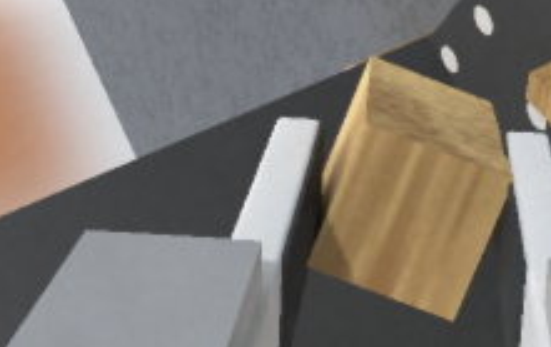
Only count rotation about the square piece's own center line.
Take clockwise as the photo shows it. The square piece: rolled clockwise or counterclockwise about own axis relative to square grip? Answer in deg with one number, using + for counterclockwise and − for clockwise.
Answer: -19

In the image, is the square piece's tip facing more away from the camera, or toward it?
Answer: Away
